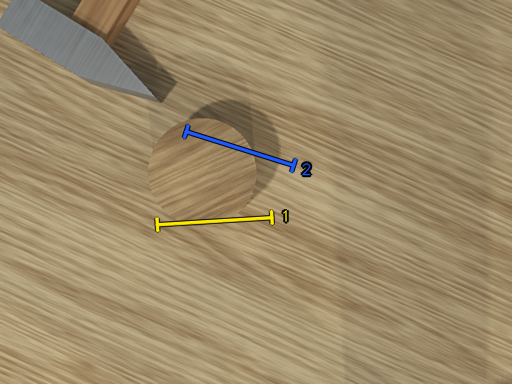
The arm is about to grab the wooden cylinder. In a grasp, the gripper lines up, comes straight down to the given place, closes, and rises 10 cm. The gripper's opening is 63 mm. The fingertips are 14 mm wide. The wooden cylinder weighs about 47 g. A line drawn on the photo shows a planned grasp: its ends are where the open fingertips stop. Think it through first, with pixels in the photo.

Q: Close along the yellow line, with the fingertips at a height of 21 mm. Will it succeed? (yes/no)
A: Open fingertips: (157, 224) and (271, 217)
Way in: clear.
The fingers overlap it by 9 mm from their tips.
They meet a corner or a slope.
That's too steep for friction to hold.
Answer: no
